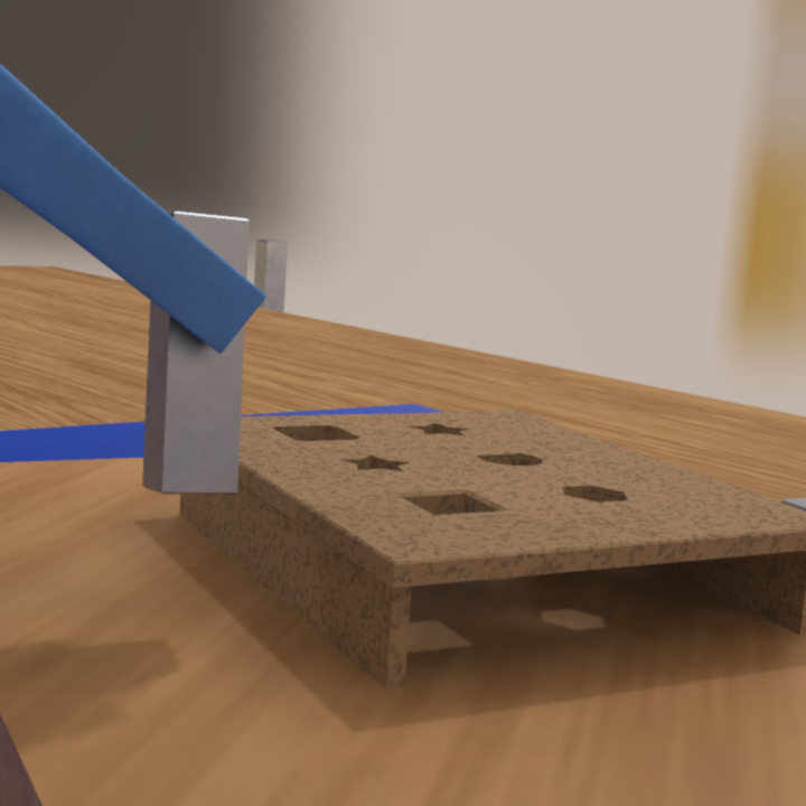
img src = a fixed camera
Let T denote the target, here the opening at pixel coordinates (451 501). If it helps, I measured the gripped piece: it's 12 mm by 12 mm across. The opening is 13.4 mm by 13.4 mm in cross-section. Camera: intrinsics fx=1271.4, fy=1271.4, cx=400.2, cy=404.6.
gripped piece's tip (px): [189, 491]
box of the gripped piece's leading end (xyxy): [142, 487, 237, 494]
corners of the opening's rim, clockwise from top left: [398, 493], [465, 490], [505, 509], [435, 513]
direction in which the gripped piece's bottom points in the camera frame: [-0.04, 1.00, 0.00]
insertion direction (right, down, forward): [-0.07, 0.98, 0.17]
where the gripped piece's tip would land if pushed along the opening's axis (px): [188, 506]

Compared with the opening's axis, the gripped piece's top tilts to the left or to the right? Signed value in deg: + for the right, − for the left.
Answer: -1

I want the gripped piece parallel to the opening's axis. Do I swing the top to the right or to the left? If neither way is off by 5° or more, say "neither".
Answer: neither

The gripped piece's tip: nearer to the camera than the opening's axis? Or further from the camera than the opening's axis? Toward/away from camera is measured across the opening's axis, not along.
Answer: nearer

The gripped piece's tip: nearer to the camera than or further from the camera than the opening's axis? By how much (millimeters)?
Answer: nearer, 13 mm

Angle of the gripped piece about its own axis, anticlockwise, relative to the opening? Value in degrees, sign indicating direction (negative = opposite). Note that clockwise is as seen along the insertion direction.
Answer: -2

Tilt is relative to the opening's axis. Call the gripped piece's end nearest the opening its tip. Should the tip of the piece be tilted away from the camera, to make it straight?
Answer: Yes

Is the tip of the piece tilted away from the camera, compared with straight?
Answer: No

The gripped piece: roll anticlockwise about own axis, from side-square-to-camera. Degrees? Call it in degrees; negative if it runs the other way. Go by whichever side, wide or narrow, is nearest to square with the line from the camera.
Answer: 16
